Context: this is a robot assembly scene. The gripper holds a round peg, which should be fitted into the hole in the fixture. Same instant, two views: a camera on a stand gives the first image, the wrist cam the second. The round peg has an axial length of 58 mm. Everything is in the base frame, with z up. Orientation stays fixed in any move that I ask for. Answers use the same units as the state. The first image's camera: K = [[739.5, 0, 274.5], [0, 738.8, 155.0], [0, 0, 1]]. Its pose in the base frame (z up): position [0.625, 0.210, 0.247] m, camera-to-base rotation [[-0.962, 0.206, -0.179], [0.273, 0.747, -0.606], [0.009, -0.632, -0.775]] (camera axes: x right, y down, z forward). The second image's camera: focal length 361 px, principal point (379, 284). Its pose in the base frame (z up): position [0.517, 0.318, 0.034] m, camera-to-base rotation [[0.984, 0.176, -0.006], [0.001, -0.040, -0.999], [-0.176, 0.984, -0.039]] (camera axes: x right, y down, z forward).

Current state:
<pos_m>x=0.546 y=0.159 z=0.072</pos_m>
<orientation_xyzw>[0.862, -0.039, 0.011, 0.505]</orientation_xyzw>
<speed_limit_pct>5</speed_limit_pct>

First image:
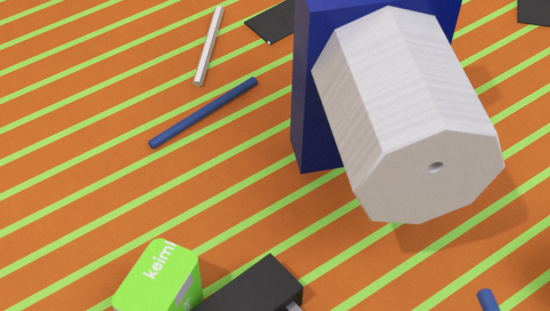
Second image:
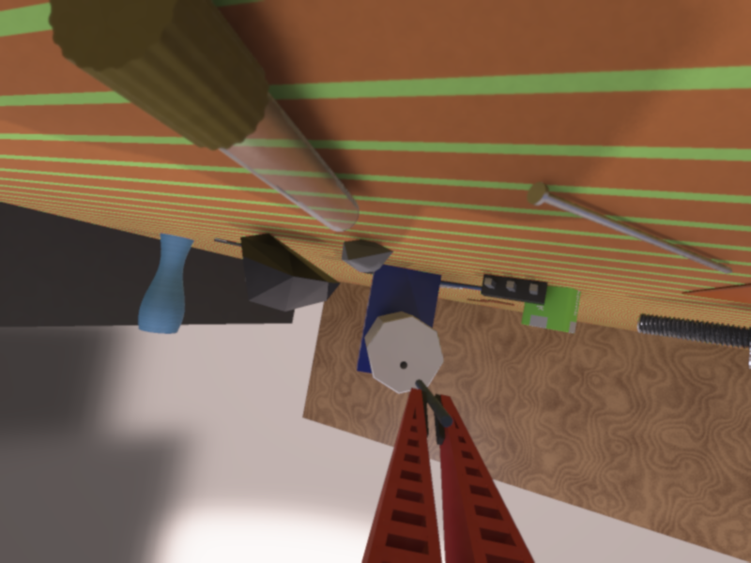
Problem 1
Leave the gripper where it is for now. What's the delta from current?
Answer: x=0.000 y=0.000 z=0.000
